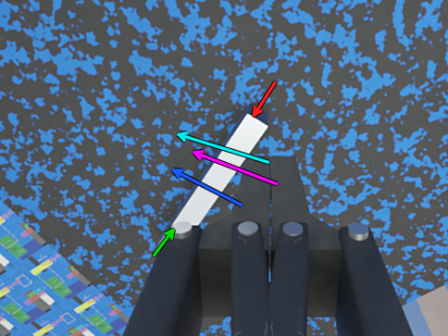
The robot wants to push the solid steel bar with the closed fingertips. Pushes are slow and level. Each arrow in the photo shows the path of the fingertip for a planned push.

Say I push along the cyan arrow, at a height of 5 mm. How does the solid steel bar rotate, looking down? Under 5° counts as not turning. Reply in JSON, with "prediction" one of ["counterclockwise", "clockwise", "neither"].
{"prediction": "counterclockwise"}

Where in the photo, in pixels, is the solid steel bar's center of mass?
(209, 184)

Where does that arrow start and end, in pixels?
From (268, 162) to (178, 134)
